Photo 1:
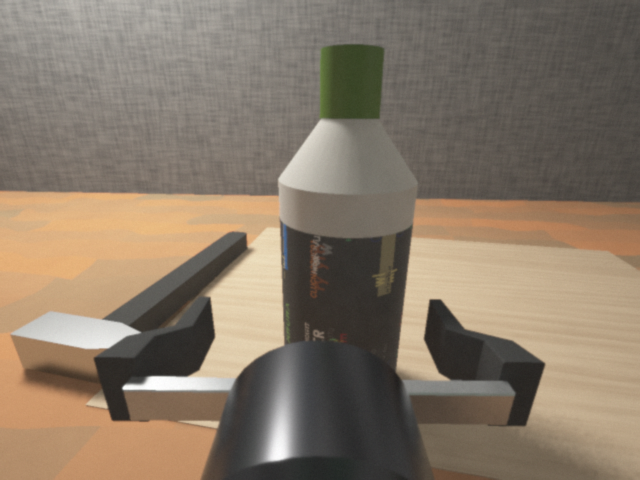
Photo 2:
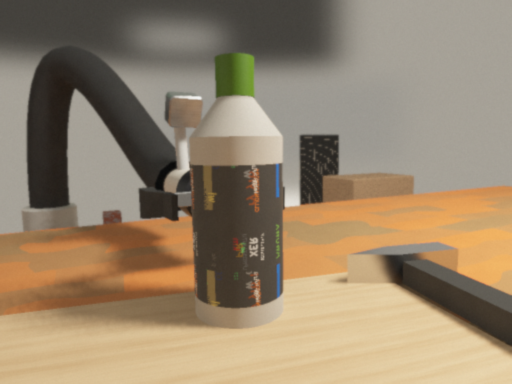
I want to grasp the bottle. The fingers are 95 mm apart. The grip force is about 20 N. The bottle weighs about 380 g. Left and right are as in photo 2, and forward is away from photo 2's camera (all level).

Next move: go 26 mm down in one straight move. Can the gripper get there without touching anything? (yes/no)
yes
